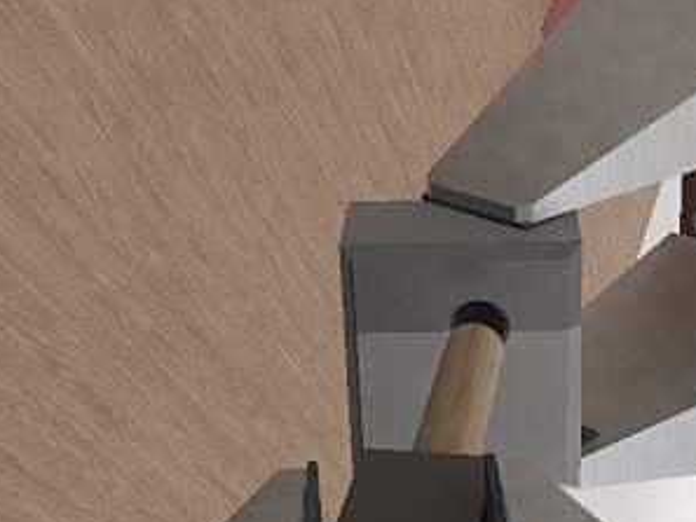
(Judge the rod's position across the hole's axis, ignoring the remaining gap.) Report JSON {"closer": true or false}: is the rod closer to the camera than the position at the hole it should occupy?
{"closer": true}
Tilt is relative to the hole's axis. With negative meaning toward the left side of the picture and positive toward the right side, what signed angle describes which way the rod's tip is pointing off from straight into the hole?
+7.3°
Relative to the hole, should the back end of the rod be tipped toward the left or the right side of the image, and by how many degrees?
Toward the right side, 7.3 degrees
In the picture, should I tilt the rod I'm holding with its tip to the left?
Yes
